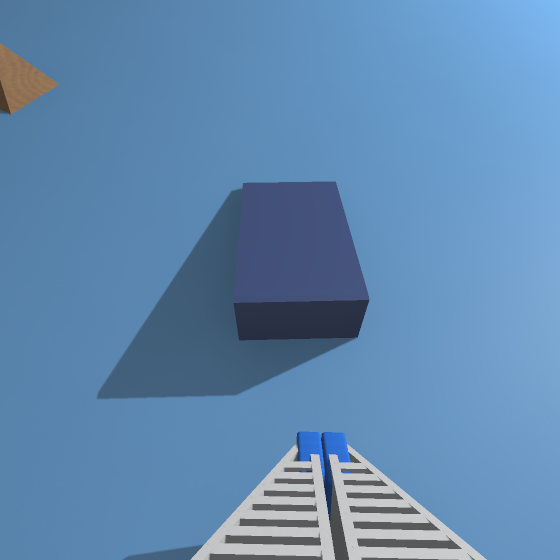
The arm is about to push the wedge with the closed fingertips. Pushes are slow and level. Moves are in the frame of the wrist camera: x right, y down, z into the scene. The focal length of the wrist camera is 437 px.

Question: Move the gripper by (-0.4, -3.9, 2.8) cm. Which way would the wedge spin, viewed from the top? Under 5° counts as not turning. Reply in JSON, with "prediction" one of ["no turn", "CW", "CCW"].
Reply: {"prediction": "no turn"}

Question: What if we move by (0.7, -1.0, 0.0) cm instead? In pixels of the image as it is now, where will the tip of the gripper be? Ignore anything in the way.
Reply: (348, 419)

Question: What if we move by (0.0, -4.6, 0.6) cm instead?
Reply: (317, 275)
